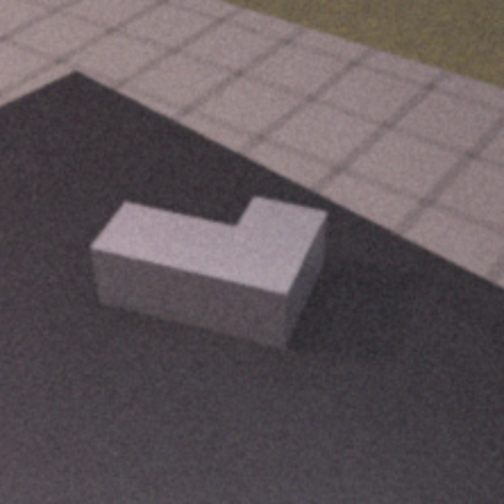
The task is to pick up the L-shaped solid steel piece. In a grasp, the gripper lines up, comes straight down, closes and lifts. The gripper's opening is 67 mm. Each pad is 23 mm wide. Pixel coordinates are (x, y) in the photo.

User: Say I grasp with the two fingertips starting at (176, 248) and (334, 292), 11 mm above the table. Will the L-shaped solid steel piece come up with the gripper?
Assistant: No
